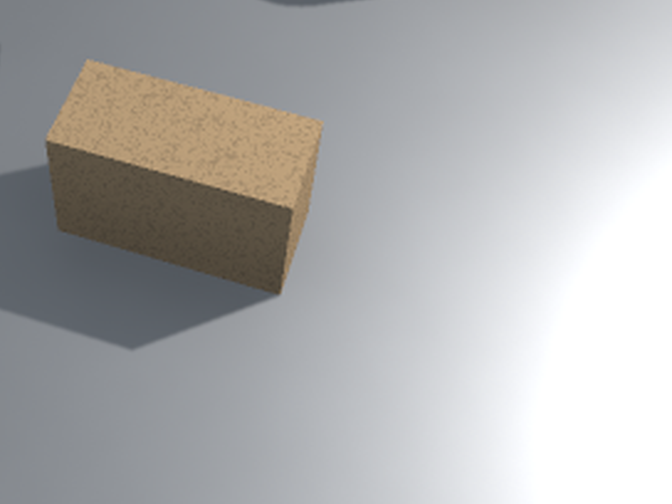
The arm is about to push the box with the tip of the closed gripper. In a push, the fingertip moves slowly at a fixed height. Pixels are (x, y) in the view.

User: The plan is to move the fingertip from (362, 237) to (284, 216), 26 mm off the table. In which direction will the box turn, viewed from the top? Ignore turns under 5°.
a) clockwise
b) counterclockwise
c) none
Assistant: c
